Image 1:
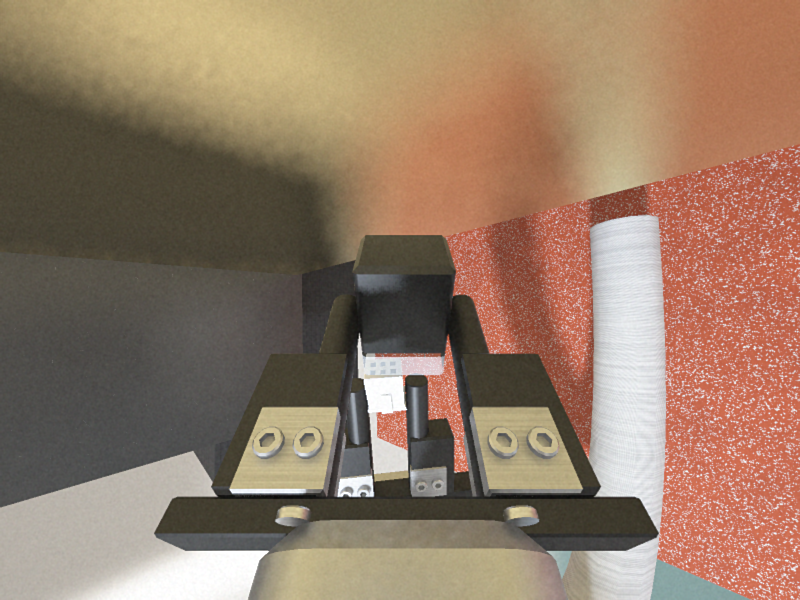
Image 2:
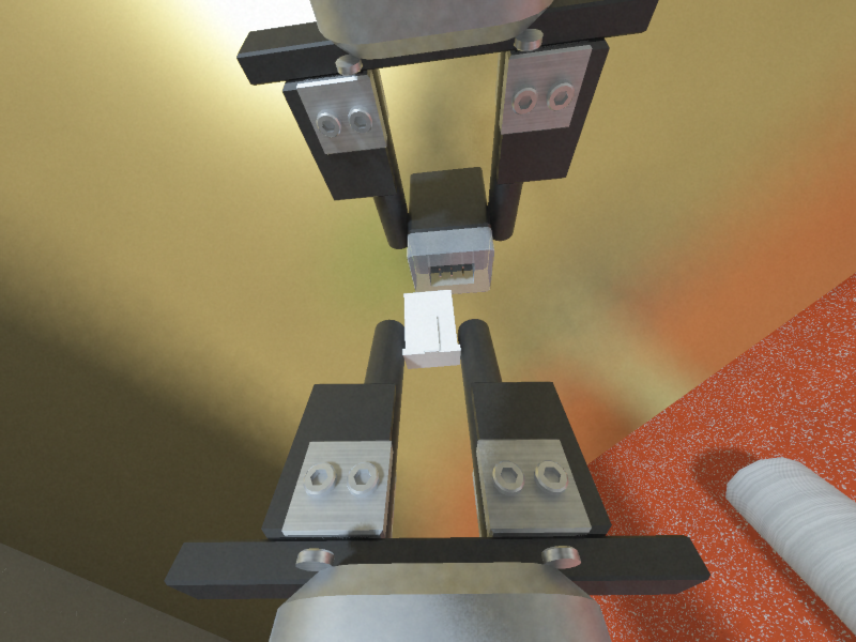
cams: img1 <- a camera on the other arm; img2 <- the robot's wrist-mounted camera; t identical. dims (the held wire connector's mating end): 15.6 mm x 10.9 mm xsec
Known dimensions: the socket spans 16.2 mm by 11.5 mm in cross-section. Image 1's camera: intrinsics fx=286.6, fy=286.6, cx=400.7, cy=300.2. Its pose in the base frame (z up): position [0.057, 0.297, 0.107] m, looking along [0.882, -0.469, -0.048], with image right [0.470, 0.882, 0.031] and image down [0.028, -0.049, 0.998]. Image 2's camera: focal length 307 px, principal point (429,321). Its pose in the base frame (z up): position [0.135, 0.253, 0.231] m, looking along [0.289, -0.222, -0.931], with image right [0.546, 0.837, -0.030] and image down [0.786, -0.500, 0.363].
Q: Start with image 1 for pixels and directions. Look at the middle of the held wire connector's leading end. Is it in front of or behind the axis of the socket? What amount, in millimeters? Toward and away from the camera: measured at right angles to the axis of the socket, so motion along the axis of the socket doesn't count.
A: behind, 0.4 mm
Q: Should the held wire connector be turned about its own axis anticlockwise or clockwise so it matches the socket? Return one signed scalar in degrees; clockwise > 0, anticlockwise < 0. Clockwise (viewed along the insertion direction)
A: -2
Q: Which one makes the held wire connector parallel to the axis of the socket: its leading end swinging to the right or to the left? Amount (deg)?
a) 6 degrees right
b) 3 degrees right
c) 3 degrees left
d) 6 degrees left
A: b
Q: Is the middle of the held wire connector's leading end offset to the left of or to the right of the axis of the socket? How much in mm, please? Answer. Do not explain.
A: left, 8.5 mm
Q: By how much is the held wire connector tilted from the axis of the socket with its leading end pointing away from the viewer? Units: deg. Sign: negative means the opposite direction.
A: 0
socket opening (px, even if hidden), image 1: (403,351)
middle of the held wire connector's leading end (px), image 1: (382,368)
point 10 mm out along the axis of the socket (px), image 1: (403,367)
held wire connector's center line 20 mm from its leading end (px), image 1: (386,396)
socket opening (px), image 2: (451,275)
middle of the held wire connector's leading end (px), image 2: (428,300)
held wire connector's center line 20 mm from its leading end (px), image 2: (432,352)
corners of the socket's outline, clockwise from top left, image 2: (427,266), (474,263), (473,283), (431,286)
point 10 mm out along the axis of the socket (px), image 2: (453,298)
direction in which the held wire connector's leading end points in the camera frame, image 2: [-0.06, -0.86, 0.50]
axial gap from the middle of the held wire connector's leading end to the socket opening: 10.1 mm
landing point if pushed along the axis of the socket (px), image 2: (428,277)
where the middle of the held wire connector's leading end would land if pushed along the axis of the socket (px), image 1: (382,351)
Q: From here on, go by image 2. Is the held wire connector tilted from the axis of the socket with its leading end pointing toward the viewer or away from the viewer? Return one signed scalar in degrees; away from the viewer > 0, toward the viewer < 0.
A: 0
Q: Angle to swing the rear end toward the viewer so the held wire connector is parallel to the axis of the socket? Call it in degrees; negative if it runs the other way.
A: 0
